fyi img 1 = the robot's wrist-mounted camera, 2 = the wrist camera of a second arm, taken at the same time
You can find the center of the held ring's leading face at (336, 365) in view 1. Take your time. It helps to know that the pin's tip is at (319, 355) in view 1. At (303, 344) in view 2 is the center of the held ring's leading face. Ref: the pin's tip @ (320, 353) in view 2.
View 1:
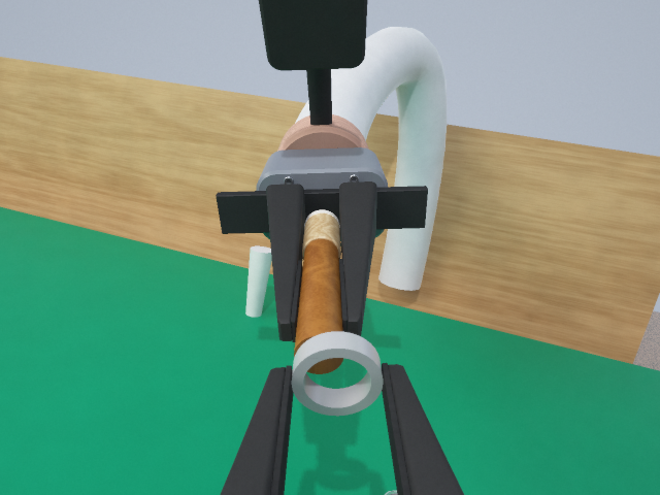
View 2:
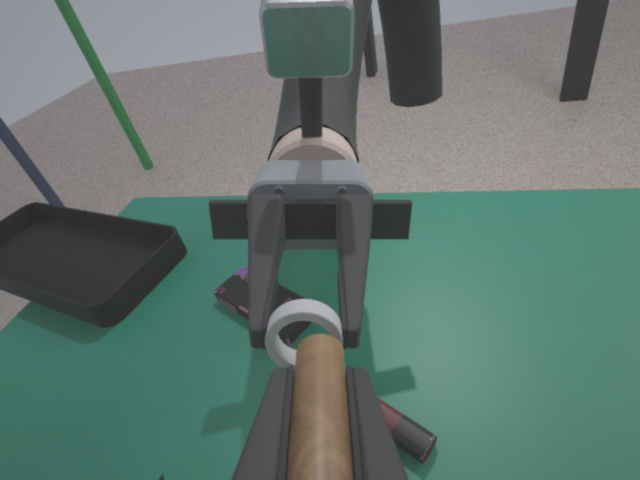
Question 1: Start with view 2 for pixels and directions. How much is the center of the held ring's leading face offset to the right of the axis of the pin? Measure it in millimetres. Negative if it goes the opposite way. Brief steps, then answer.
Leading end at (303, 344), pin at (320, 353)
Gap along the axis ≈ 4.1 mm
Pushed straight on, it lands at (303, 353)
Its miss has a component of 16.5 px to the left
Scale that way ≈ 3.21 px/mm
Offset = 16.5 / 3.21 = 5.1 mm
Answer: -5.1
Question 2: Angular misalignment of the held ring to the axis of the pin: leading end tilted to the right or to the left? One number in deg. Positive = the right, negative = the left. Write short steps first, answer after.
Leading end at (303, 344)
10 mm back along its center line: (305, 324)
If it were straight, that would be at (305, 324)
The difference has a component of 0.0 px to the right
At about 2.92 px/mm, that's 0.0 / 2.92 = 0.0 mm
Its back end leans asin(0.0 / 10) = 0° that way
Answer: 0
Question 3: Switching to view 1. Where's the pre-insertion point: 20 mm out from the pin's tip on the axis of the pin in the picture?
(317, 410)
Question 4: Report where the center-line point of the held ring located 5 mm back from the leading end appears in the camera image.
(337, 378)
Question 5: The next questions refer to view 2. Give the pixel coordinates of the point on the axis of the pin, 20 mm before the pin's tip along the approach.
(320, 314)
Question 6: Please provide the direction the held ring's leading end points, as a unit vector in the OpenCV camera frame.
[0.00, 0.44, -0.90]
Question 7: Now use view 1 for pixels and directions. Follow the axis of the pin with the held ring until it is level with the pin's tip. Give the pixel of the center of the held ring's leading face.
(336, 355)
